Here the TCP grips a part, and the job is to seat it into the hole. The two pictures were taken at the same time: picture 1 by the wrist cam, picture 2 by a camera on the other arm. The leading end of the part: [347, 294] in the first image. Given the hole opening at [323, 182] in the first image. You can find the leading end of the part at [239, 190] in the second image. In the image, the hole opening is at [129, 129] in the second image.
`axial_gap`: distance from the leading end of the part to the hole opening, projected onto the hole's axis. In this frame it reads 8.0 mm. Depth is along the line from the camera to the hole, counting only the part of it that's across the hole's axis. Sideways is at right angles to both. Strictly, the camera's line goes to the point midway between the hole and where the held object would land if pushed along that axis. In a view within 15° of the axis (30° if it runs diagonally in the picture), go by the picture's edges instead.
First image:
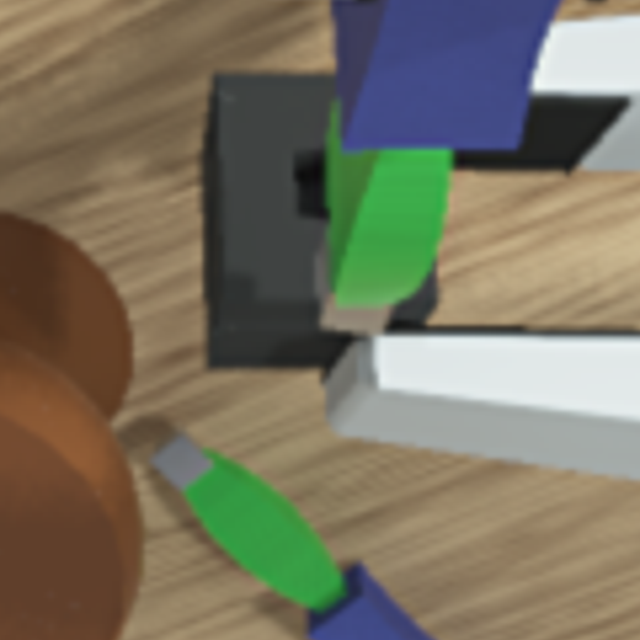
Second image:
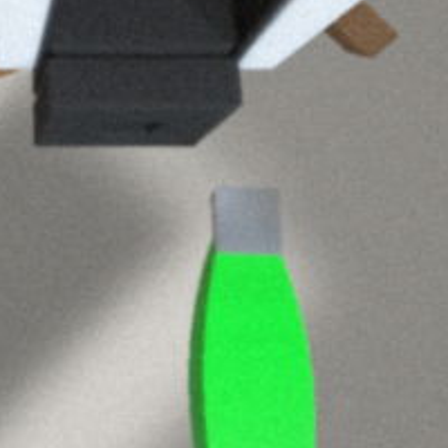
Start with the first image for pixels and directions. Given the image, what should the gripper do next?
Shift the part 5.2 mm left and 12.3 mm farther from the camera. Then slide it straight in.
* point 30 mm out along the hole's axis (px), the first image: [368, 38]
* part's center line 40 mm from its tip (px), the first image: [413, 80]
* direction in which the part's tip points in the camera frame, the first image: [0.03, 0.41, 0.91]
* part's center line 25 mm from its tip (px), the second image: [249, 401]
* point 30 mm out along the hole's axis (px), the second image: [143, 374]
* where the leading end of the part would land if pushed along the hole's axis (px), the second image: [234, 128]
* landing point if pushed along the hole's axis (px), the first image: [336, 323]
